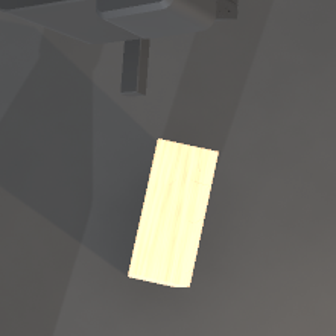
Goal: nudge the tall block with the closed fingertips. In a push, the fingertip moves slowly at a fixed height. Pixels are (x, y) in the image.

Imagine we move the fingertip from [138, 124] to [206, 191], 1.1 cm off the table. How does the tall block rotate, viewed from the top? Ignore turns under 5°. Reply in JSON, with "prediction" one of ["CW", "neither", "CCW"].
{"prediction": "CW"}
